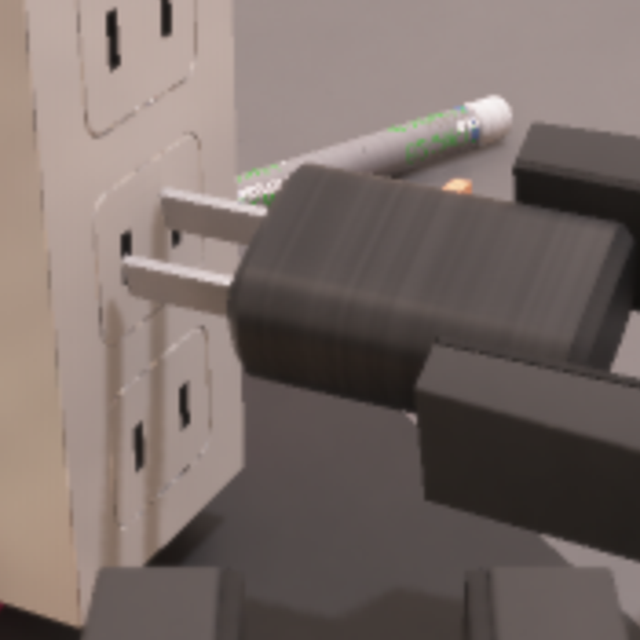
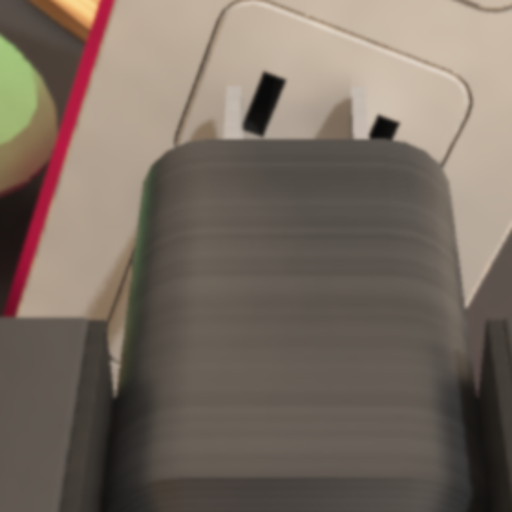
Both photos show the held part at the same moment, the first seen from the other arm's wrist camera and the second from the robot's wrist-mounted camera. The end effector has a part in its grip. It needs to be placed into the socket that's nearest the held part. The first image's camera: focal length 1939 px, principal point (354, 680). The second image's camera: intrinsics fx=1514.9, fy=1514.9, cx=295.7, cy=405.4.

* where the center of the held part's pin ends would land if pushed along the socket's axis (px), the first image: (139, 239)
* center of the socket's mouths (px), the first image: (151, 239)
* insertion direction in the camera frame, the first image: [-0.90, -0.29, 0.34]
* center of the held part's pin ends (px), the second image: (296, 110)
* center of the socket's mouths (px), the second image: (319, 125)
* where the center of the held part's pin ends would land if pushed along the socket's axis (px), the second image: (296, 106)
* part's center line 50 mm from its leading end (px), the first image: (503, 316)
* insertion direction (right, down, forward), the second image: [0.09, -0.64, 0.76]
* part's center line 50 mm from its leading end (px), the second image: (296, 451)
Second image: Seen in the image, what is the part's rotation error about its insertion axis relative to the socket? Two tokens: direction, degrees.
anticlockwise 20
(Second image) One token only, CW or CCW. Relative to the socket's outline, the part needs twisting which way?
CW
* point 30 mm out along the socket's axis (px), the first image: (350, 287)
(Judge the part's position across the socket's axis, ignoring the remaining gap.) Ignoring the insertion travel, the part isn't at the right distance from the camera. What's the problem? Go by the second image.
It's too close to the camera.
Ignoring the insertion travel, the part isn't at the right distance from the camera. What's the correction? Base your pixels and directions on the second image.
Move it farther from the camera.
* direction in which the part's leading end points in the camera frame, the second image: [0.00, -0.69, 0.73]
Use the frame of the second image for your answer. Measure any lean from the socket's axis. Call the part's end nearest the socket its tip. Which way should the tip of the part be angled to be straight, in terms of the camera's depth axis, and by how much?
Away from the camera, 3°
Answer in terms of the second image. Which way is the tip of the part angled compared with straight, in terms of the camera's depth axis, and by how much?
Toward the camera, 3°
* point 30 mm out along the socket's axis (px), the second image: (294, 292)
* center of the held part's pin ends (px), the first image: (145, 241)
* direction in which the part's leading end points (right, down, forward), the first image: [-0.94, -0.25, 0.25]
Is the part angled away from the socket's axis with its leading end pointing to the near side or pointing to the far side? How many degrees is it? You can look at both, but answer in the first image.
near side, 6°
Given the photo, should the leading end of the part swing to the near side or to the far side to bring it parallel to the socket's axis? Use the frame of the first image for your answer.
far side
